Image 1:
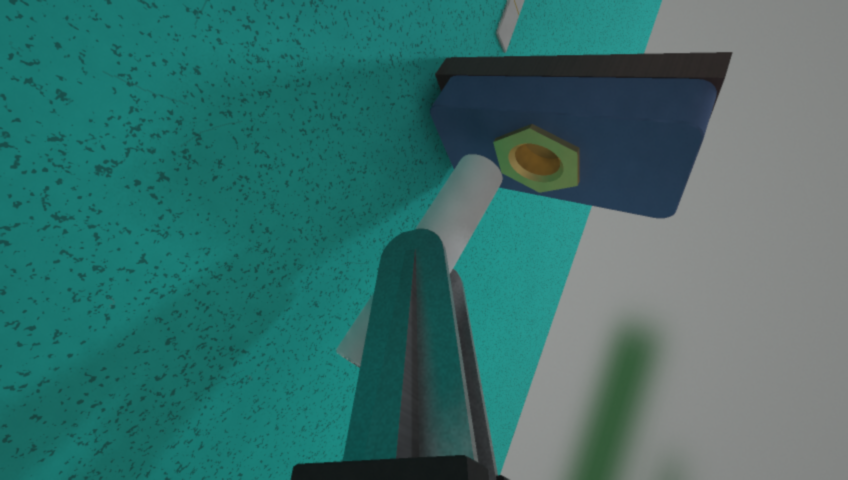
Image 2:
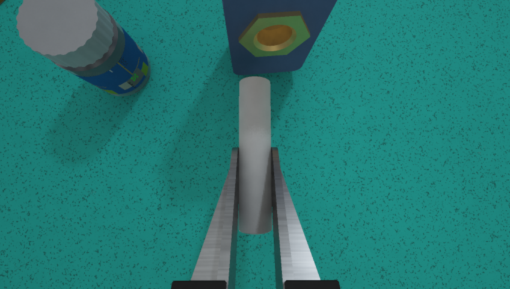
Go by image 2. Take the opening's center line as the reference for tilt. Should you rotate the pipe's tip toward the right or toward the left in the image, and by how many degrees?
Toward the left, 5°

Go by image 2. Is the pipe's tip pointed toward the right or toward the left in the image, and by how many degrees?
Toward the right, 5°

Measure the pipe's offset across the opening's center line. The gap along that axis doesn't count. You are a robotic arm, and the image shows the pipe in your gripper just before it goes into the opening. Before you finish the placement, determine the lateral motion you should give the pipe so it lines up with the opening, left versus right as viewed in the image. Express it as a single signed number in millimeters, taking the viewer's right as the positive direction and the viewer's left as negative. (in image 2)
+13 mm

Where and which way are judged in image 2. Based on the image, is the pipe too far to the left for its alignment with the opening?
Yes

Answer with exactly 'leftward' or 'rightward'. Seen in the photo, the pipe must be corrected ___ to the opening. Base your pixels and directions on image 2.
rightward

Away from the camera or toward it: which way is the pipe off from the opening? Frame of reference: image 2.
away

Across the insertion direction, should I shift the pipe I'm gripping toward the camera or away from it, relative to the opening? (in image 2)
I should shift it toward the camera.
